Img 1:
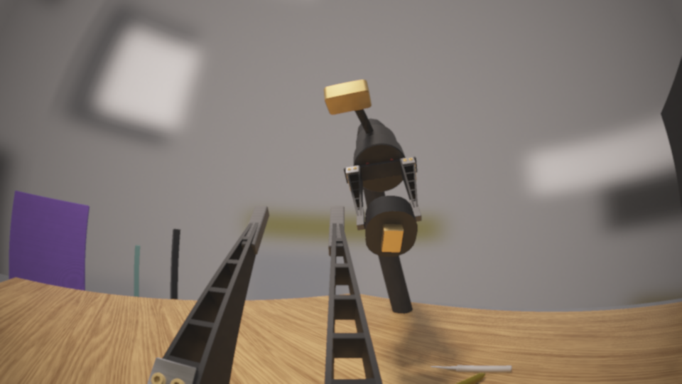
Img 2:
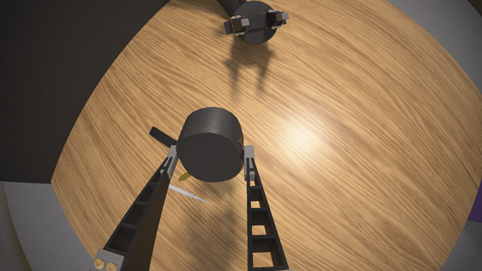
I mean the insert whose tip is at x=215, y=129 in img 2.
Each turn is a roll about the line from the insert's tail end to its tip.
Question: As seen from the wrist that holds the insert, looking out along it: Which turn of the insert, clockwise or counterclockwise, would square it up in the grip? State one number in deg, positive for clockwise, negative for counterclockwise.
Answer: 12
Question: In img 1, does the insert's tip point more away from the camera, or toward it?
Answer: Toward
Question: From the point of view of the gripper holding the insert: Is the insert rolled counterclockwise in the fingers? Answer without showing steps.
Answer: Yes
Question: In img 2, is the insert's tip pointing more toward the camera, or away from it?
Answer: Away
